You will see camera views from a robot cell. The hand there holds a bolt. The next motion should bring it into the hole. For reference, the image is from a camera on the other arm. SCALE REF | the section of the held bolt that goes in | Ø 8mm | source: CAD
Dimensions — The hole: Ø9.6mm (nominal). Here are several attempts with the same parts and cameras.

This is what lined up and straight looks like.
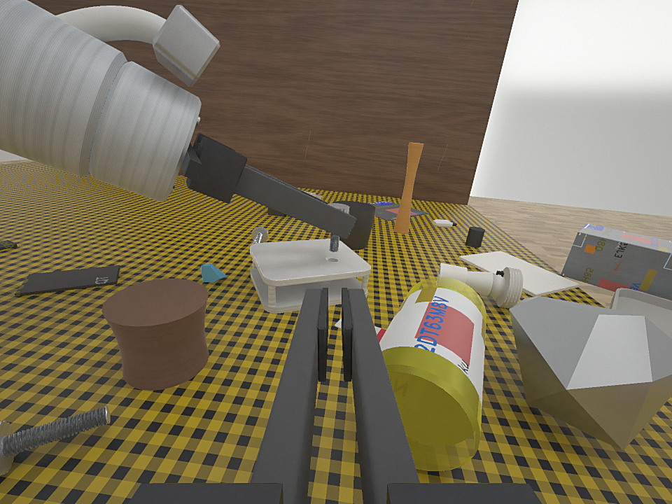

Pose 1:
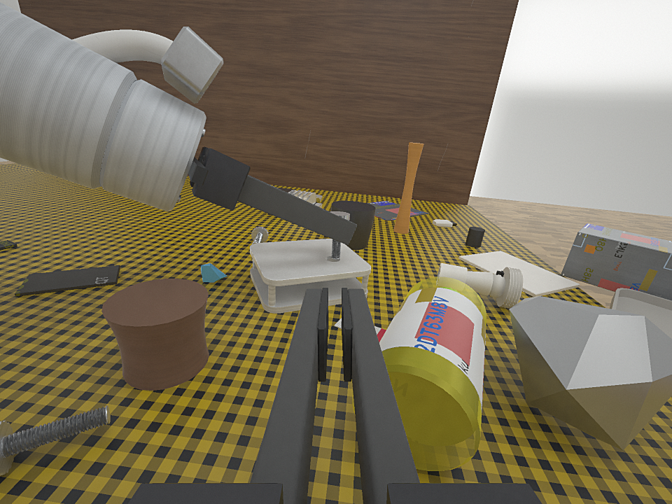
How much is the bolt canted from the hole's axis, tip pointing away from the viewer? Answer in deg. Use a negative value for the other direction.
-3
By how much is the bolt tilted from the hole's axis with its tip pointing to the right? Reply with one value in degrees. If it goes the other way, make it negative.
2
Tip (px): (335, 257)
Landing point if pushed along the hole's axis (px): (335, 258)
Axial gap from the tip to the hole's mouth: 0 mm

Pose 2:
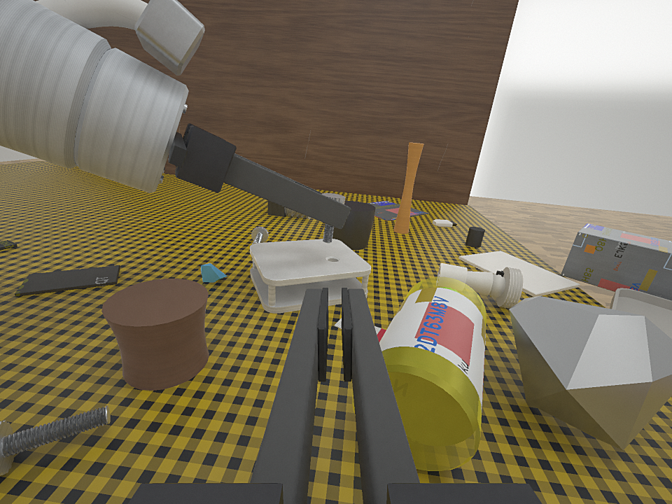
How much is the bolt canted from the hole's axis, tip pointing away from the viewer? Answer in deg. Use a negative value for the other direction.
-2
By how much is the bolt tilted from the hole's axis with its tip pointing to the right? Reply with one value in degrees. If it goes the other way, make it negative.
-3
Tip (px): (327, 241)
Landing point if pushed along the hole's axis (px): (325, 258)
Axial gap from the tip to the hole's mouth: 16 mm

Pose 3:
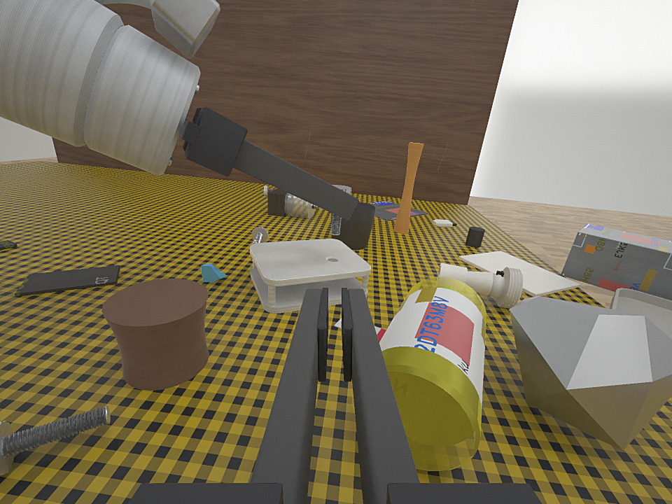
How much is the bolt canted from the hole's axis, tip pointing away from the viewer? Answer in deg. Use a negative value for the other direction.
0
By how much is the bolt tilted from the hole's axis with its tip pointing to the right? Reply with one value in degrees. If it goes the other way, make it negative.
0
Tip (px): (335, 233)
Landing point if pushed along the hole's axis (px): (333, 258)
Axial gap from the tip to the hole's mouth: 22 mm

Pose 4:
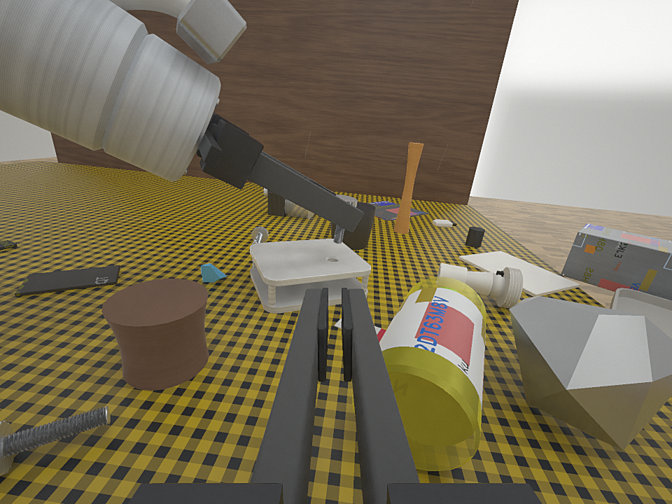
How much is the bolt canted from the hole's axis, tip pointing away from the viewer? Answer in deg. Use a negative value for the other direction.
3
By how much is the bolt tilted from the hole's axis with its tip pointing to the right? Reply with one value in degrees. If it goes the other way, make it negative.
-5
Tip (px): (337, 242)
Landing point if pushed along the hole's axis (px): (336, 257)
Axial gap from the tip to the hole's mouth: 14 mm

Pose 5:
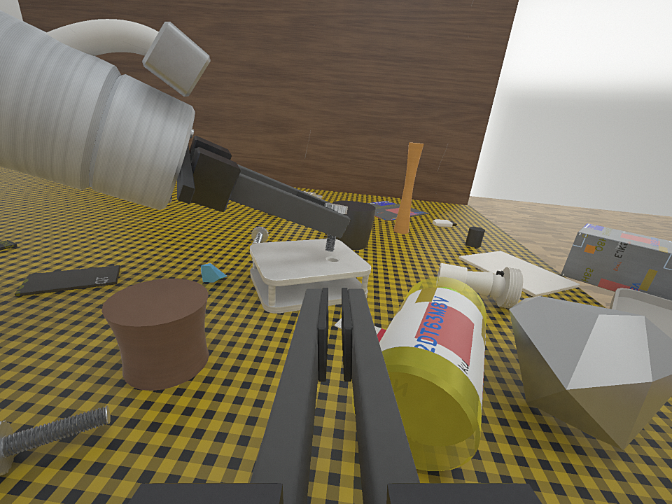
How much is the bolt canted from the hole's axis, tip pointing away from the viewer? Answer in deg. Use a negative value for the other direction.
-10
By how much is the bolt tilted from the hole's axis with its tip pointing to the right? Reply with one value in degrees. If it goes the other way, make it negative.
-4
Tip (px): (329, 250)
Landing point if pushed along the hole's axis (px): (328, 259)
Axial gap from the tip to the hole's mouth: 8 mm

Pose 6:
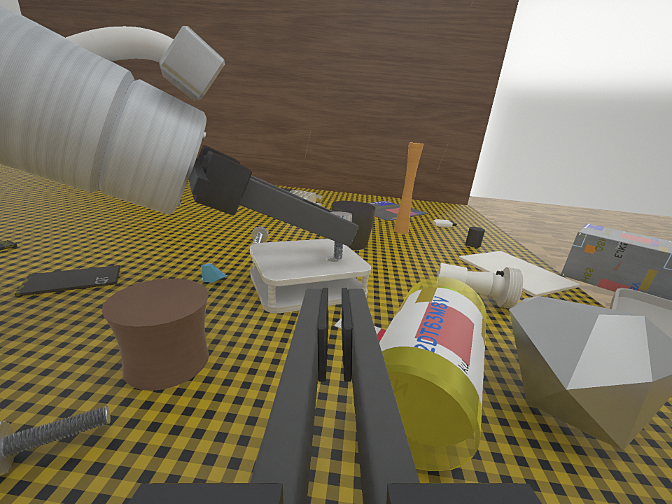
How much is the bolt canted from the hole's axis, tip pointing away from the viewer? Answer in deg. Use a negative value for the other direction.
-5
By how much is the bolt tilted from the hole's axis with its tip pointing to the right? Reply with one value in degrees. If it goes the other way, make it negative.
2
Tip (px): (337, 258)
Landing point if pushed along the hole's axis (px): (337, 259)
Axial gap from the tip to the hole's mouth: 1 mm

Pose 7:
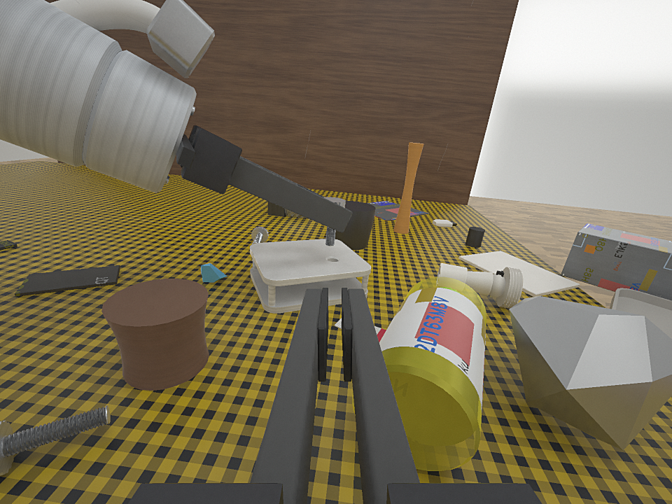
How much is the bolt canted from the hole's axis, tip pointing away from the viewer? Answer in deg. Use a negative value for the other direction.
0
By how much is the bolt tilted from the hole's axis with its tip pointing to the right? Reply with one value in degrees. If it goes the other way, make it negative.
0
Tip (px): (329, 244)
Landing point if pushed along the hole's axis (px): (328, 257)
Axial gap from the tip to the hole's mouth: 12 mm
